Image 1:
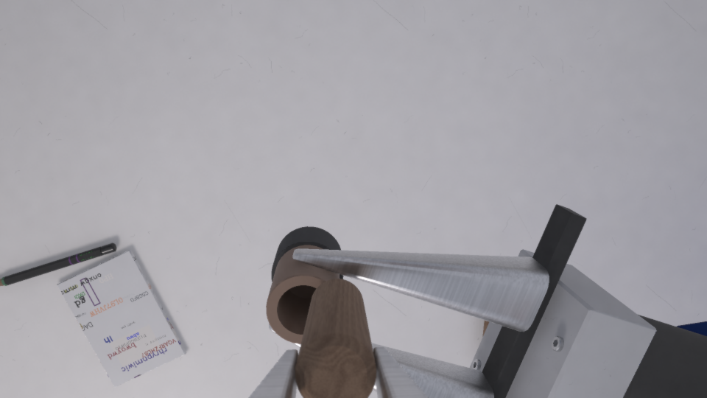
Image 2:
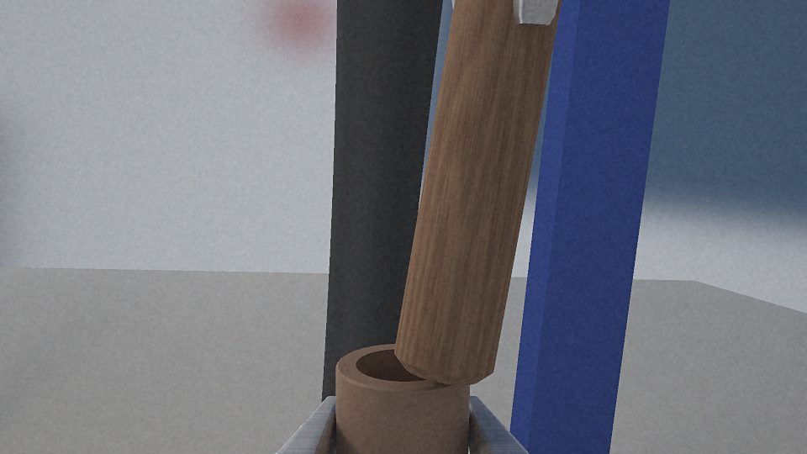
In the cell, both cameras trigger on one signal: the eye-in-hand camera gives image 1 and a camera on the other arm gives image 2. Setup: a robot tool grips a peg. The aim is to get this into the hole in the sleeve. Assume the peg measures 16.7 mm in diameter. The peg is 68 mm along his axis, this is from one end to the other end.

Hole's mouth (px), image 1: (303, 310)
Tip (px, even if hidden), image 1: (337, 303)
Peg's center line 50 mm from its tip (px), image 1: (336, 350)
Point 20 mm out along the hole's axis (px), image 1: (300, 337)
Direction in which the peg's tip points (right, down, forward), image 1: [-0.02, -0.04, 1.00]
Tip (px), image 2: (441, 372)
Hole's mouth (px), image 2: (403, 364)
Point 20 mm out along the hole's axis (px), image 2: (404, 254)
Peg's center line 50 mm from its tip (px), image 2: (495, 70)
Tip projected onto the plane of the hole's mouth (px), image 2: (441, 383)
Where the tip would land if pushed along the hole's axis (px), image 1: (337, 301)
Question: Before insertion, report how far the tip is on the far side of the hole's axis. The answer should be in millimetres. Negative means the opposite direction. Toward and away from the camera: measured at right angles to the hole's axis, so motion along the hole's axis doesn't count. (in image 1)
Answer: -3.5
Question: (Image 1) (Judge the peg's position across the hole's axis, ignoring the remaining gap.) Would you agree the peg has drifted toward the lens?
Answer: Yes
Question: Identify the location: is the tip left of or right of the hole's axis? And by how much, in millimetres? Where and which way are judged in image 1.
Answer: Right, 10.7 mm
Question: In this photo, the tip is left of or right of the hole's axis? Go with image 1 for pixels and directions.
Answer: Right
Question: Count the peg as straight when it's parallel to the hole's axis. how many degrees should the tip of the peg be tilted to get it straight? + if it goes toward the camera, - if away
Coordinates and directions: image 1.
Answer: +10°
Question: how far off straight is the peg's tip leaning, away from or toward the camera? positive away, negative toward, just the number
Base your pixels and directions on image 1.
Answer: +10°
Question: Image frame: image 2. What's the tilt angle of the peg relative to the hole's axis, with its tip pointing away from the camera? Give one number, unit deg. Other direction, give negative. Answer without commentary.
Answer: -5
